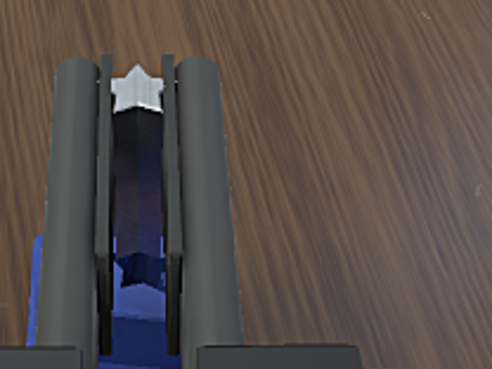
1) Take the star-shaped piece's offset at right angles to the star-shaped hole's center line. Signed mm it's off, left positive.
1.8 mm
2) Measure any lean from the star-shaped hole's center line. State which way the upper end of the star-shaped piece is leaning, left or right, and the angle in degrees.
Left, 11 degrees
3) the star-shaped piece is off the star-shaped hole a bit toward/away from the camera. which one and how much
toward, 2.4 mm
